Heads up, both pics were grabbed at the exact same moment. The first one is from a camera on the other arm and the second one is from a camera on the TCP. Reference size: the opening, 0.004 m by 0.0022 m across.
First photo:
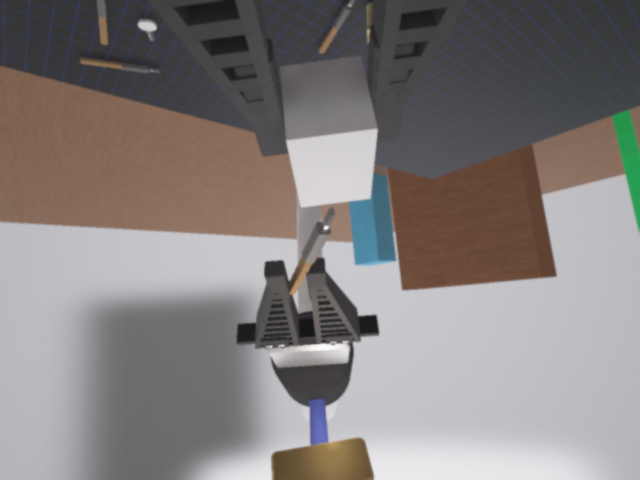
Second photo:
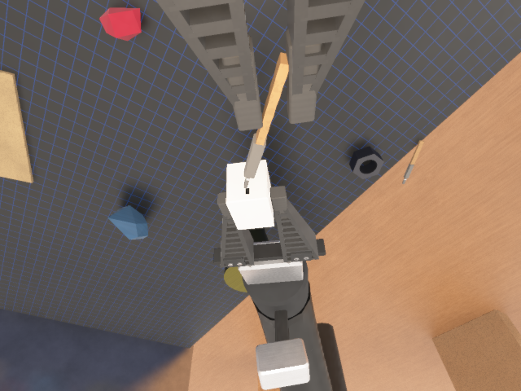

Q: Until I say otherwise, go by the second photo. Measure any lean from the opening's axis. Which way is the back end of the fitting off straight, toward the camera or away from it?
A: Toward the camera, by 8°.
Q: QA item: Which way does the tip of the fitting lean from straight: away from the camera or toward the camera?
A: The tip leans 8° away from the camera.
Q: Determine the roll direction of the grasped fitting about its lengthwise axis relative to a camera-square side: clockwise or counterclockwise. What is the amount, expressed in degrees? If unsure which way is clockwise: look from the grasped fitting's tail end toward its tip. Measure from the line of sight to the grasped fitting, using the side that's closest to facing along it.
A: Can't tell exactly from this view: probably between 1° counterclockwise and 47° counterclockwise. A closer look or another angle would help.
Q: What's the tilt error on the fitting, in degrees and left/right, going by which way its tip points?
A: 18° left
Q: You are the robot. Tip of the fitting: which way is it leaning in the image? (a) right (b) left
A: b
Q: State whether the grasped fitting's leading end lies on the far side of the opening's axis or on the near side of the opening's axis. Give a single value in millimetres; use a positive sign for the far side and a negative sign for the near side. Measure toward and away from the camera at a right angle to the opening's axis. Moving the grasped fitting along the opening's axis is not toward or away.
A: -3.1
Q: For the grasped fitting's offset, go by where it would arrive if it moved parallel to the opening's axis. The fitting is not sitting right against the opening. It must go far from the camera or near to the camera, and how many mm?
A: Far from the camera, by 3.1 mm.
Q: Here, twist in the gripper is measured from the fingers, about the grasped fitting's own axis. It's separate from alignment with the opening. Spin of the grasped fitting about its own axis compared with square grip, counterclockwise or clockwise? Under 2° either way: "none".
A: clockwise
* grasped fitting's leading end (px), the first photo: (332, 211)
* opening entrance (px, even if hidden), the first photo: (331, 189)
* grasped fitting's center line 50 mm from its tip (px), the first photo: (302, 268)
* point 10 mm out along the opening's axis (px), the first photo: (332, 204)
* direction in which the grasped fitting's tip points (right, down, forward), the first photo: [0.26, -0.49, -0.83]
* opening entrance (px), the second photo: (247, 191)
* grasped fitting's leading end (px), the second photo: (245, 185)
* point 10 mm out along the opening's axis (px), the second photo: (244, 181)
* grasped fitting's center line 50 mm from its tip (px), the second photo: (266, 118)
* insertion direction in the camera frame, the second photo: [0.14, 0.53, 0.84]
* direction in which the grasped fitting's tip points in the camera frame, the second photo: [-0.20, 0.50, 0.84]
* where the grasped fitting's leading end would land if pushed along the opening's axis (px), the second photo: (248, 195)
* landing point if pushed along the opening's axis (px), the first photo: (331, 196)
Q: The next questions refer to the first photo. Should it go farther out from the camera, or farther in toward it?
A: Farther out from the camera, 3.1 mm.
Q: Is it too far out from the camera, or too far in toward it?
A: Too far in toward the camera, 3.1 mm.
